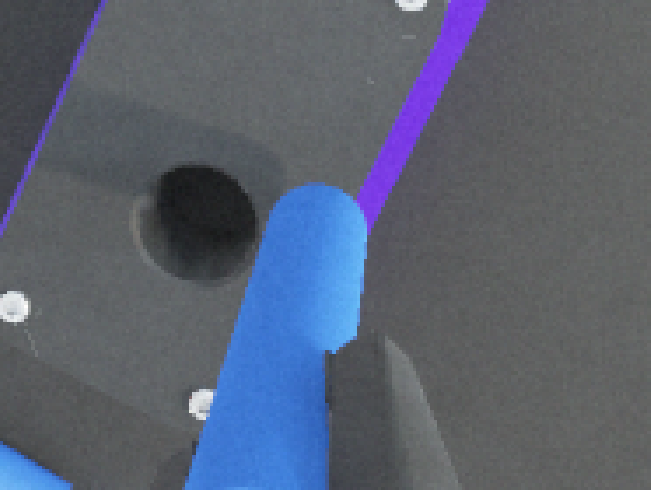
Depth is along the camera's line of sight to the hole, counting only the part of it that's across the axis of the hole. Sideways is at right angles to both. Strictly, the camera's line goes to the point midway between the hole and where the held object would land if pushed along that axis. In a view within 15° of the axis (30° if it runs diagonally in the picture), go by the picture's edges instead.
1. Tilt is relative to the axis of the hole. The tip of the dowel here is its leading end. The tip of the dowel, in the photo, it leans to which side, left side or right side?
left
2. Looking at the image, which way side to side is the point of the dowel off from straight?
Left
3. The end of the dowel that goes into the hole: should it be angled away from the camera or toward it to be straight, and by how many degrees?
Toward the camera, 3°
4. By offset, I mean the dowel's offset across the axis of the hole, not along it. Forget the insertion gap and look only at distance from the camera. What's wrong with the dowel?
Too close to the camera.
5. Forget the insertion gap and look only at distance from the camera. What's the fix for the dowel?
Move it away from the camera.
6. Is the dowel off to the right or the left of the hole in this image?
The right
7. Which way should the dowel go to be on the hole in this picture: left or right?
left
